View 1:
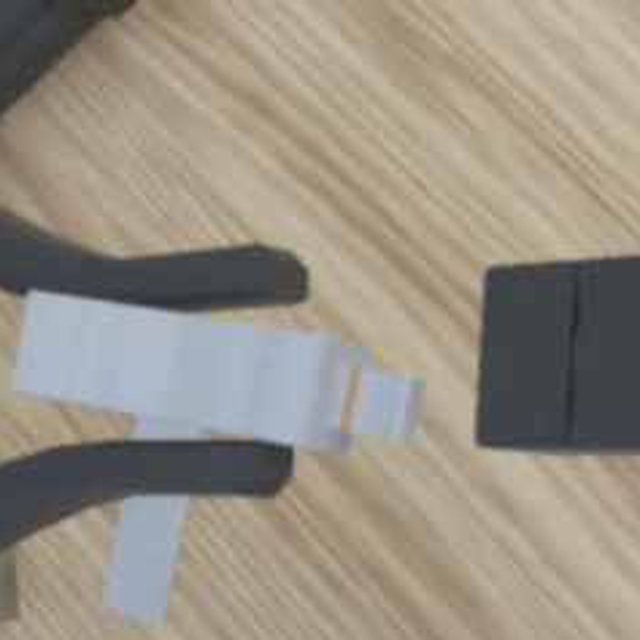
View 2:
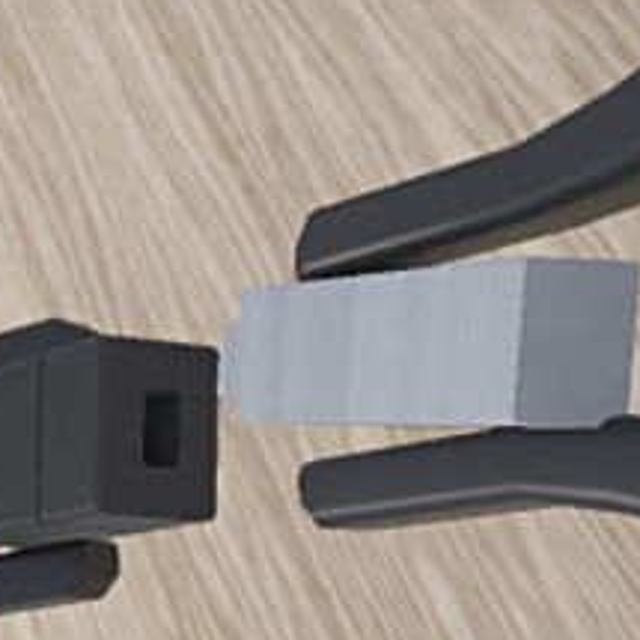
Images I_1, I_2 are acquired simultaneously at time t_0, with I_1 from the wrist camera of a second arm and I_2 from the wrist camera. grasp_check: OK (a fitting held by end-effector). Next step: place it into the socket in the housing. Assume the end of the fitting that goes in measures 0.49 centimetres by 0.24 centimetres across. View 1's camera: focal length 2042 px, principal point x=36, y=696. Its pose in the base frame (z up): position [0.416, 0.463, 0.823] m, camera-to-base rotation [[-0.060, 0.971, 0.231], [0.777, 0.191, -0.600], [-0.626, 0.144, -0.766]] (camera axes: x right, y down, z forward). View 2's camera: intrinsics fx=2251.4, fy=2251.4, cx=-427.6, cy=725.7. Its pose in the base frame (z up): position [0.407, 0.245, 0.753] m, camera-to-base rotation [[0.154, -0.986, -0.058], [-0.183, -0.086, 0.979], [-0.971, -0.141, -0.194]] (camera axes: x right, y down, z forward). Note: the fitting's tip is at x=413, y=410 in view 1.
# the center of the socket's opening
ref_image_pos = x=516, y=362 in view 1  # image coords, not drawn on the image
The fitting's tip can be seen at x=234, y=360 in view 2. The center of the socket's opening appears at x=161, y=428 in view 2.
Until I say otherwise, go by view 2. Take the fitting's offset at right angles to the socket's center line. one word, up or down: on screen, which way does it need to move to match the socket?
down

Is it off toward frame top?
Yes

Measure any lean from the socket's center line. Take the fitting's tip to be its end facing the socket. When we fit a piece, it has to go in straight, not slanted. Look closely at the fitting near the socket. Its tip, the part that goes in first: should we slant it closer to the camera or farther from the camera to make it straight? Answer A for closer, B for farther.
A

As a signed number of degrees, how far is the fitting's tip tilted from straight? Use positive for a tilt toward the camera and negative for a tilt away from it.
-10°

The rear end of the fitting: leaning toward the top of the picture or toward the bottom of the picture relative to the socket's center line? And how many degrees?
6 degrees down

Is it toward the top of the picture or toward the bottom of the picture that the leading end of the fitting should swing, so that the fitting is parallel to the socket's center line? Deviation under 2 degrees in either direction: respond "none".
Down

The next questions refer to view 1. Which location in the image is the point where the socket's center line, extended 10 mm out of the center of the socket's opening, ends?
x=405, y=366

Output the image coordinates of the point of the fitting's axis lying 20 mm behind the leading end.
x=200, y=373

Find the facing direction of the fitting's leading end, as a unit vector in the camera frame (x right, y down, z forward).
[0.76, 0.24, -0.61]

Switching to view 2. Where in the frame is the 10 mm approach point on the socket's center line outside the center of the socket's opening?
x=248, y=407

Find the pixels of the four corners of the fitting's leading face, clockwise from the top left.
x=221, y=322, x=253, y=324, x=248, y=397, x=216, y=396

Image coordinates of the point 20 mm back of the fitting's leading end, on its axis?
x=398, y=352

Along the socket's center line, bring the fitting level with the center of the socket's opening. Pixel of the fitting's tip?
x=159, y=381

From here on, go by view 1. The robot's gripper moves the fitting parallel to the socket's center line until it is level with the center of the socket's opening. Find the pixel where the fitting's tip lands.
x=511, y=408

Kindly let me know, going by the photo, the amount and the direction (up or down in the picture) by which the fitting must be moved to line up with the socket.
Up, 3.3 mm

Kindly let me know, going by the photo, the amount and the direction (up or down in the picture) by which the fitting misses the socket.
Down, 3.3 mm
